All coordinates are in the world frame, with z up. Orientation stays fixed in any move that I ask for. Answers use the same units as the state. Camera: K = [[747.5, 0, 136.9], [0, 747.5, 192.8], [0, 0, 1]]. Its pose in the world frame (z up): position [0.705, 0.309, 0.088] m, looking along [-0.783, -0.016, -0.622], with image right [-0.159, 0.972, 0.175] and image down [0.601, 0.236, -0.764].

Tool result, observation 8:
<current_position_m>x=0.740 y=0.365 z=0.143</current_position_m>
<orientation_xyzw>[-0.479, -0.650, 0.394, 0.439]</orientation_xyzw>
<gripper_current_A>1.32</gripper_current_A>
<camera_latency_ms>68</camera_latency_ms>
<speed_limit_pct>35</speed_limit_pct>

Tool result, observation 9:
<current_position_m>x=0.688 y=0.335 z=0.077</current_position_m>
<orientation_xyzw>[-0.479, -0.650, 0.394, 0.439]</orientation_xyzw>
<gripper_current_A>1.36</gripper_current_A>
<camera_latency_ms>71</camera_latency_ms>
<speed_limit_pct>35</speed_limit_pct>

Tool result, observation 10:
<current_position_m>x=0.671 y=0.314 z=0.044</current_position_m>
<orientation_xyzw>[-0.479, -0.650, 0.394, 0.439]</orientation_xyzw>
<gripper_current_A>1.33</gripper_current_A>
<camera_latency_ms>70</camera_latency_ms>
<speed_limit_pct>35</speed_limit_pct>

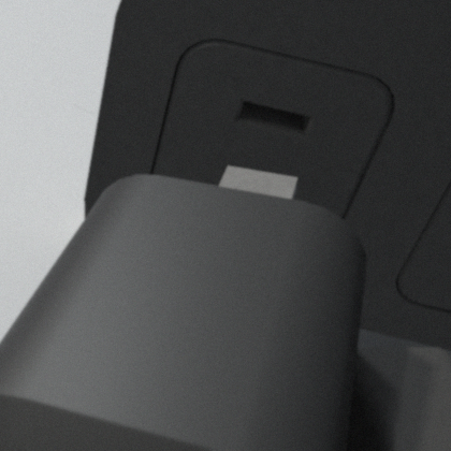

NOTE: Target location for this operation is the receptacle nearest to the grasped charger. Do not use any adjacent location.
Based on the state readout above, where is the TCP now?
x=0.671 y=0.314 z=0.044
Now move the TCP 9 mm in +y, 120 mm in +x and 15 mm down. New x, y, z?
x=0.791 y=0.323 z=0.029
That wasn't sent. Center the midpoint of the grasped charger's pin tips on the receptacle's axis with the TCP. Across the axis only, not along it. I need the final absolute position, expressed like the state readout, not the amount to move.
x=0.671 y=0.314 z=0.044
